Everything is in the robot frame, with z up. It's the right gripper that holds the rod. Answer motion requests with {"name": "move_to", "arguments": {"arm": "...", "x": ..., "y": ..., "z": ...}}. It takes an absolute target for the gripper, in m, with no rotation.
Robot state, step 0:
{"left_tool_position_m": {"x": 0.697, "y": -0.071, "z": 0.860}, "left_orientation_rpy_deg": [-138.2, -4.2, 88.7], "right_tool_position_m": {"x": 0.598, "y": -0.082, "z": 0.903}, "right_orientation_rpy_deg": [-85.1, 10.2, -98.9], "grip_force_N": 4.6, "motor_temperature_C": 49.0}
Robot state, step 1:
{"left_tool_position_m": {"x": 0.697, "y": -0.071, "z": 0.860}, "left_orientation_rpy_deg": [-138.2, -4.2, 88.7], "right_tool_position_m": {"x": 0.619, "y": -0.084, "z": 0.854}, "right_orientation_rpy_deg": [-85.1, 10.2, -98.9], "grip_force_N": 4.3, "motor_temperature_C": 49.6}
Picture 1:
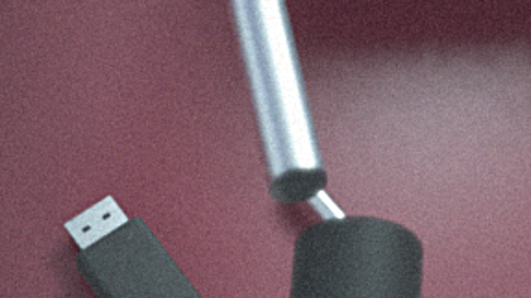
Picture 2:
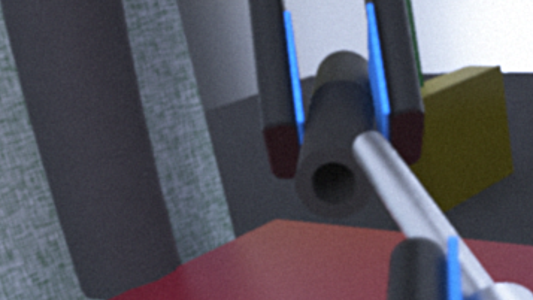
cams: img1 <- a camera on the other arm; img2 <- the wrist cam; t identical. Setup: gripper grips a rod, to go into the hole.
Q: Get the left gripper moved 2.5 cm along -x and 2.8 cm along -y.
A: {"name": "move_to", "arguments": {"arm": "left", "x": 0.672, "y": -0.099, "z": 0.860}}
